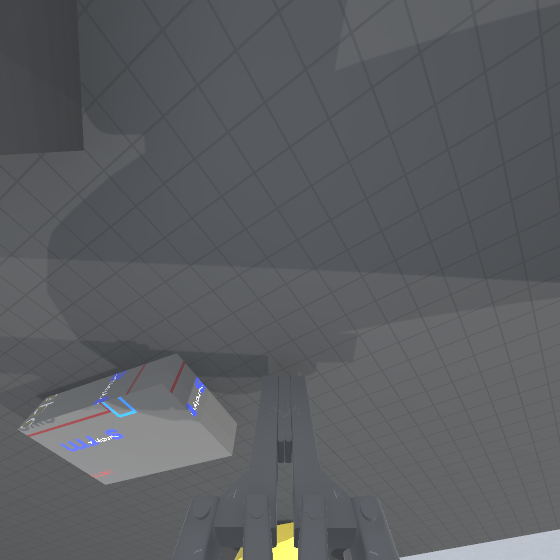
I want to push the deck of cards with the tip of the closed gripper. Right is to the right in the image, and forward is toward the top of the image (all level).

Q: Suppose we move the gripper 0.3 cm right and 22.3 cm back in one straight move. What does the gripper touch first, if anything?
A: The banana
